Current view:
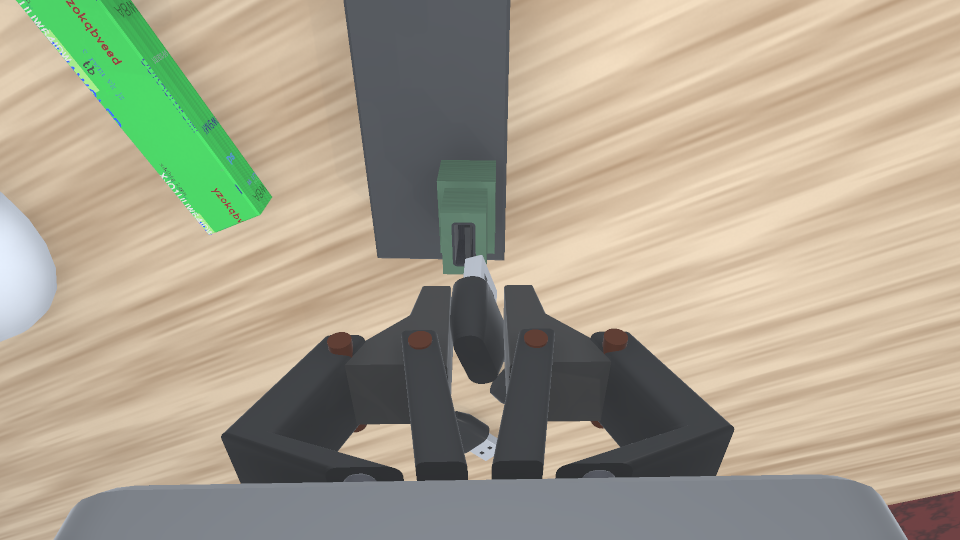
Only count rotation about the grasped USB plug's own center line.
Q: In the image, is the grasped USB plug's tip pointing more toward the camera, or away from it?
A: Away

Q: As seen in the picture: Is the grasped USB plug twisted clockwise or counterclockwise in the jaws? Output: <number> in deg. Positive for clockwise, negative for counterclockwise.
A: -18

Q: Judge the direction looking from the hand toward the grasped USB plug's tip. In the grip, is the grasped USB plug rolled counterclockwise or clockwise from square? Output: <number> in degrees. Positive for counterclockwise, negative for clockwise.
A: 18

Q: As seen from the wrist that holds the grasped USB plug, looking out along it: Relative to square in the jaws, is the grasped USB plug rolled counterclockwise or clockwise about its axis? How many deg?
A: 18° counterclockwise
